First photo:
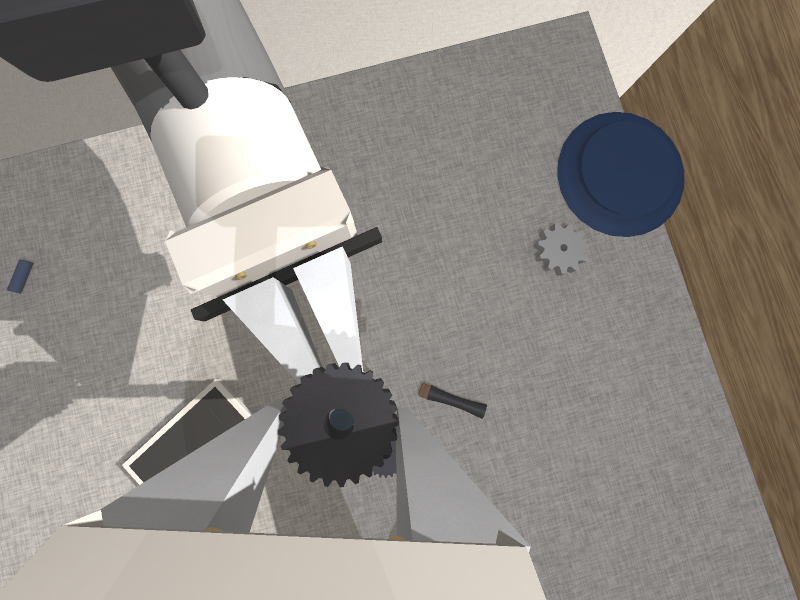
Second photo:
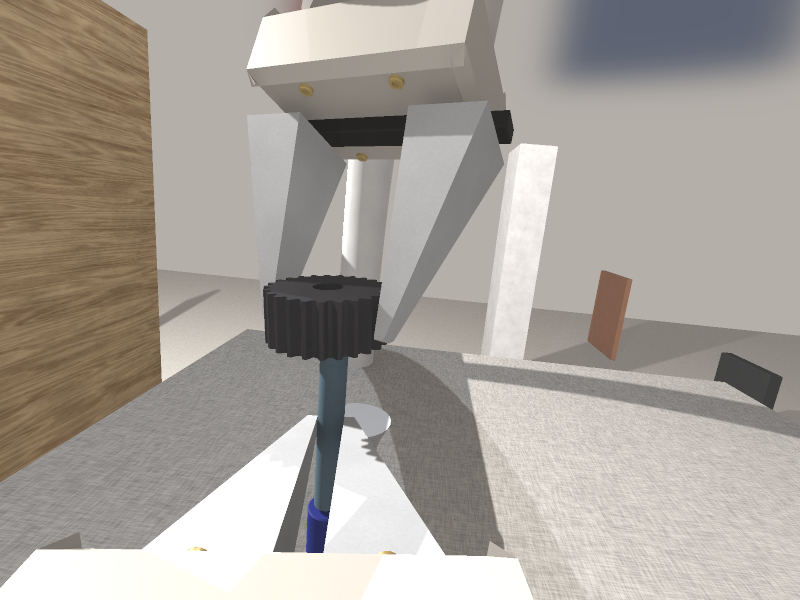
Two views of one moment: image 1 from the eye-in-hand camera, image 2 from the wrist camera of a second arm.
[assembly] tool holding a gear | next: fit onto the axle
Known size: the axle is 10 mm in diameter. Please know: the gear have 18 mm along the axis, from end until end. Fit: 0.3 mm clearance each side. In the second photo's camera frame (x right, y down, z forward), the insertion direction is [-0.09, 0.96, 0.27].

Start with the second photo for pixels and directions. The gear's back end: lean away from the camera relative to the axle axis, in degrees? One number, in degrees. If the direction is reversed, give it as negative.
2
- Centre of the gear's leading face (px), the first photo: (342, 416)
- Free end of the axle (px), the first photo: (340, 420)
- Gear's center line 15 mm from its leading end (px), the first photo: (339, 422)
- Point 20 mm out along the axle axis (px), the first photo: (332, 429)
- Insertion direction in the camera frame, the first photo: [-0.01, 0.14, 0.99]
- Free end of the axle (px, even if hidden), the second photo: (334, 346)
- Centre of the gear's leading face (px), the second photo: (328, 337)
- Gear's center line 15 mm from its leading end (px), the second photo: (328, 295)
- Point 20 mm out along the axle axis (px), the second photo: (337, 292)
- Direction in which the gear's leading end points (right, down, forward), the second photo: [-0.04, 0.97, 0.25]
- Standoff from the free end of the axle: 4.2 mm
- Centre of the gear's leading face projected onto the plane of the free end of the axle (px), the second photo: (328, 348)
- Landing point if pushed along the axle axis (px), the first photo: (344, 414)

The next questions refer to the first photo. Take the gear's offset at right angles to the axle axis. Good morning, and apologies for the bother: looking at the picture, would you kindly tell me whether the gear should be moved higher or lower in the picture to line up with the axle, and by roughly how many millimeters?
Lower, by 2.3 mm
